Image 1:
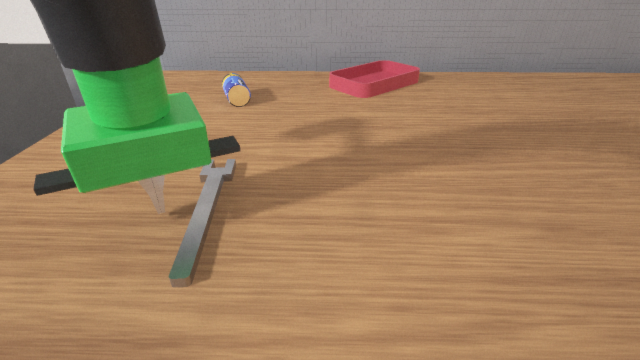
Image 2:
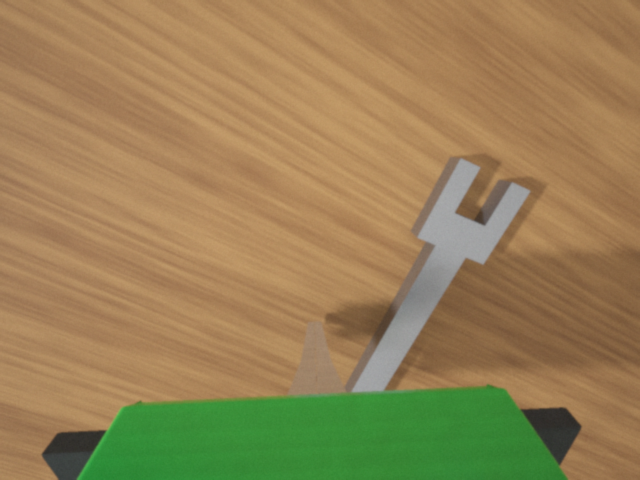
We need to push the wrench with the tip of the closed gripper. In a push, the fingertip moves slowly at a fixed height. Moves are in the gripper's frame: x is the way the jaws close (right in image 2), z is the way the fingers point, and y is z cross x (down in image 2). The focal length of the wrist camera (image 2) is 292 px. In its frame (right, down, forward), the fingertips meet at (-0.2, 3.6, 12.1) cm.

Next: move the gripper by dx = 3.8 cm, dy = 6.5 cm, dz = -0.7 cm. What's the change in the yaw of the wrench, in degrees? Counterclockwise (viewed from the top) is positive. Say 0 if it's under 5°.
21

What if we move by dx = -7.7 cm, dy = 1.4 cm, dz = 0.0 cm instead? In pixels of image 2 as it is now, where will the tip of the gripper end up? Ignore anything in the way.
(135, 359)

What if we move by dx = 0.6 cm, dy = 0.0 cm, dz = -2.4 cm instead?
(332, 372)
